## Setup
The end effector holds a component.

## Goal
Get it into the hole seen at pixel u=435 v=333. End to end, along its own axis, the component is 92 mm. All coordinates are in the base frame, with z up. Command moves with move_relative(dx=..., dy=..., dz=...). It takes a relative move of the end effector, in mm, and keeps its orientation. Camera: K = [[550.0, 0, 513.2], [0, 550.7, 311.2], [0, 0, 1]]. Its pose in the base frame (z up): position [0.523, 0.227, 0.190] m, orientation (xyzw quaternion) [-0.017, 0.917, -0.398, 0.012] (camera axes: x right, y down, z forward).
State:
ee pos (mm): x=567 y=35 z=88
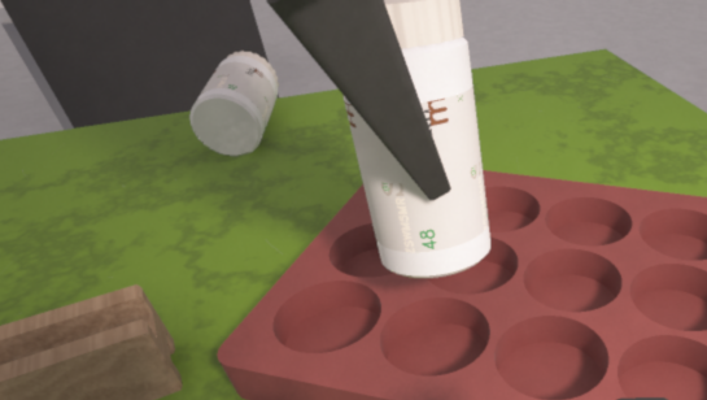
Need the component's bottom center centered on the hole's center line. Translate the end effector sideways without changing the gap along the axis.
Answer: move_relative(dx=1, dy=18, dz=0)
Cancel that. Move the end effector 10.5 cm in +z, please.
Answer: move_relative(dx=0, dy=0, dz=105)
